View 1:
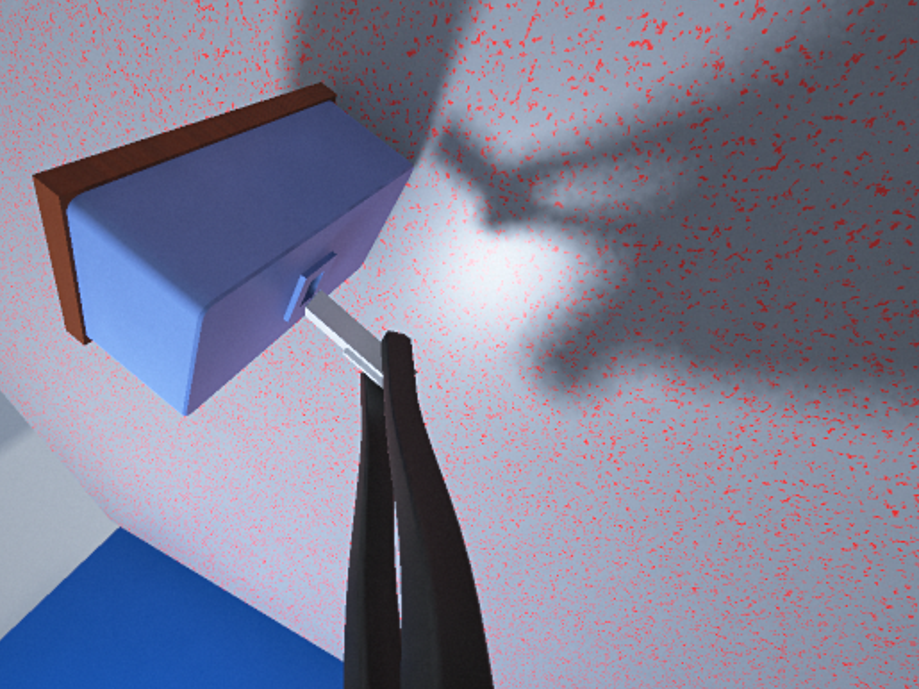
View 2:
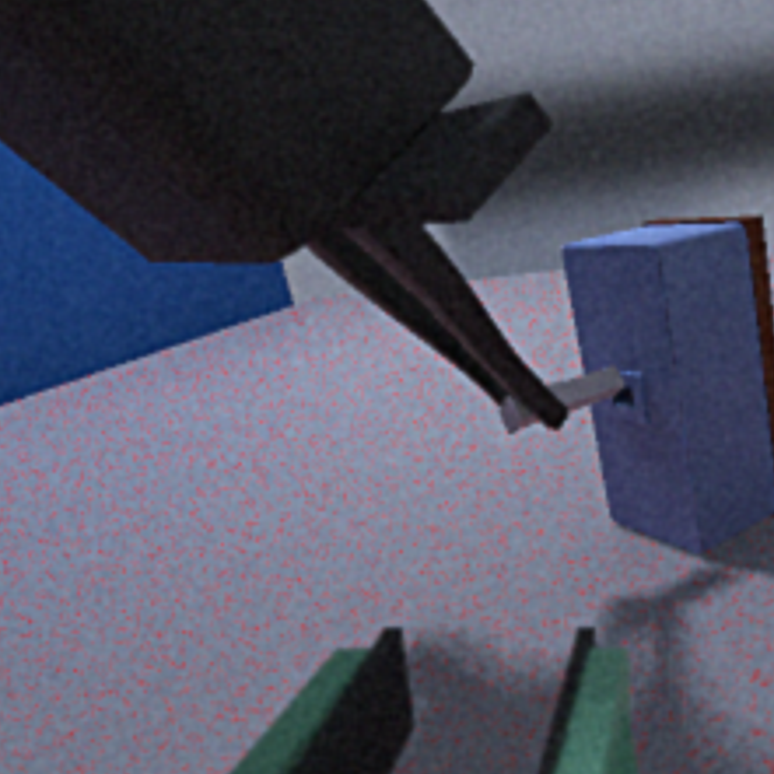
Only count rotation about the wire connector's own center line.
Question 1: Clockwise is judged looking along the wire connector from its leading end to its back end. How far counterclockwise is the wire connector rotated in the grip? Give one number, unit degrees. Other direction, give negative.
-31
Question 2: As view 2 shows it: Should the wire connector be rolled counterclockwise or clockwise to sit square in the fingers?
clockwise
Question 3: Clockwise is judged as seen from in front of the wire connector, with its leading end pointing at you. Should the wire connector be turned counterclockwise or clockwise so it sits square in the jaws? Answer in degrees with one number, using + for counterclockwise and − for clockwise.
31
